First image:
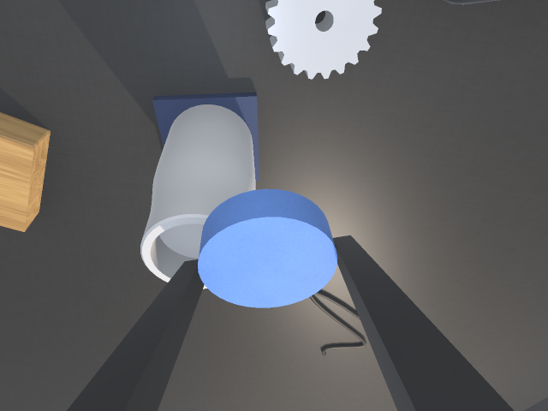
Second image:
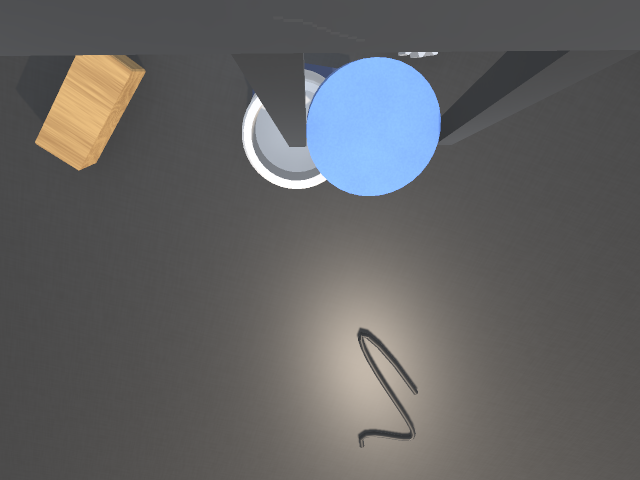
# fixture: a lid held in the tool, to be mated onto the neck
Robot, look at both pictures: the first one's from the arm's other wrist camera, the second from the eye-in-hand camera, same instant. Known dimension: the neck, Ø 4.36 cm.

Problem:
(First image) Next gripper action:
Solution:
Move the lid 27 mm left and 11 mm away from the camera. Then push it straight on.
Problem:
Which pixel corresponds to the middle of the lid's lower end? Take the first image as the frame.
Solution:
[266, 239]
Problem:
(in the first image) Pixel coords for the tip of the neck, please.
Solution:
[197, 256]
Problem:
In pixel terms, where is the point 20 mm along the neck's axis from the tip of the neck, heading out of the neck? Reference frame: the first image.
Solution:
[191, 300]
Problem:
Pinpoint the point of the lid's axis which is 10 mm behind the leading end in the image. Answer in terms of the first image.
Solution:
[267, 259]
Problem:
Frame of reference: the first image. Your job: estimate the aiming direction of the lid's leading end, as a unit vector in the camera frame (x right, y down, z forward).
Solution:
[-0.06, -0.64, 0.76]
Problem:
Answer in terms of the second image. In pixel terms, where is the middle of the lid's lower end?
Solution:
[367, 126]
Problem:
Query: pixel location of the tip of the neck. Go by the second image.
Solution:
[296, 136]
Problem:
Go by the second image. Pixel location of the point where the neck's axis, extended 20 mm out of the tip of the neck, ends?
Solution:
[295, 145]
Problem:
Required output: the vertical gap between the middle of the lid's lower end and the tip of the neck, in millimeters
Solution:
1
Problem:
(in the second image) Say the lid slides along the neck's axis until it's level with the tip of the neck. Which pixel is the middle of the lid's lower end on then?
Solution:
[367, 126]
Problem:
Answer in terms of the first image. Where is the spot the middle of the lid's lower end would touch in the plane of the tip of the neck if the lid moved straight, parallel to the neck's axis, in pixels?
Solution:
[266, 238]
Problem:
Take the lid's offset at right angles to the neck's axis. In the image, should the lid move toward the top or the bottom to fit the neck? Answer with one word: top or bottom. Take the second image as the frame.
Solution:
bottom
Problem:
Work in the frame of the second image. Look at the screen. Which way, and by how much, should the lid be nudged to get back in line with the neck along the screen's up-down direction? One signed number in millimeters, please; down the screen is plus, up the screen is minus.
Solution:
+4 mm
